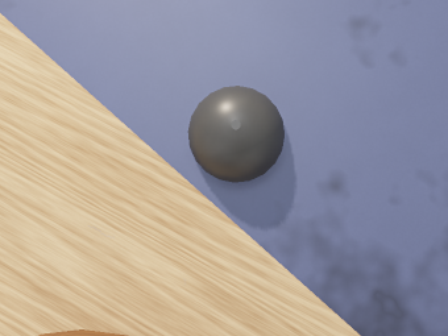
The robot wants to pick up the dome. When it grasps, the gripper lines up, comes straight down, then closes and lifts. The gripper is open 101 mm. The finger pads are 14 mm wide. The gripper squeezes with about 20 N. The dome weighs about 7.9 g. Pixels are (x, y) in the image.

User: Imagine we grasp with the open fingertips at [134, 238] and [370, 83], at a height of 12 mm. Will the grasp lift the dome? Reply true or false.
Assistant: false
